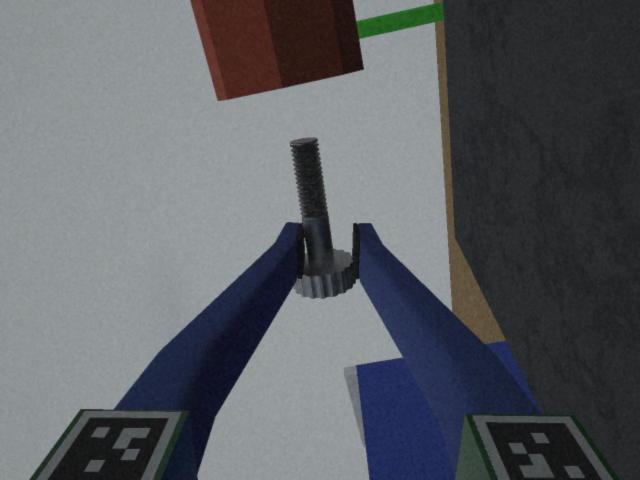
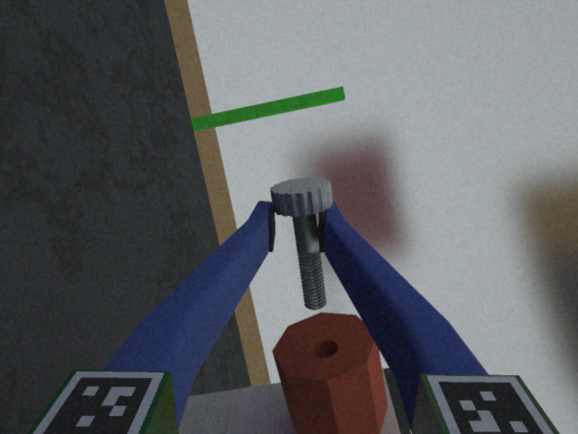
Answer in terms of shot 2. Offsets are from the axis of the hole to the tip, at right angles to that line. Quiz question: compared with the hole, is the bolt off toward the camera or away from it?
Away from it
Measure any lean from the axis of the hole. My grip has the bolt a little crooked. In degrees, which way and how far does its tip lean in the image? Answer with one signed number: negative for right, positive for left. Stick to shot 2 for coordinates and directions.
4°
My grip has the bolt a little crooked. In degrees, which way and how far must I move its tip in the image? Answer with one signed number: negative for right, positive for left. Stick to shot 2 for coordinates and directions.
-4°
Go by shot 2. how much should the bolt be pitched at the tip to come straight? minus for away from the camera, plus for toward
-2°
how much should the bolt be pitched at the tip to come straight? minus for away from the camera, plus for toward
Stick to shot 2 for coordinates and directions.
-2°
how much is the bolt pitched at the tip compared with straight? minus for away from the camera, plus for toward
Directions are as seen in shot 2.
+2°
